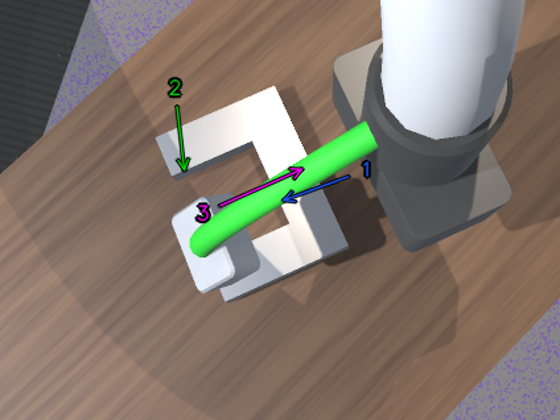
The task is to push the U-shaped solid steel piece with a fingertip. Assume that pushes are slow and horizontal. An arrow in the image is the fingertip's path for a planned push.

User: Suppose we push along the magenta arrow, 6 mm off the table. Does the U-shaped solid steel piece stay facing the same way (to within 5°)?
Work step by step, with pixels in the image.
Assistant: The push goes from (219, 205) to (301, 169).
In the image, it goes mostly right.
The center of mass is at (262, 188).
The push's line passes through the center of mass.
Pushing right, through the center of mass, slides it with almost no turn.
Answer: Yes.
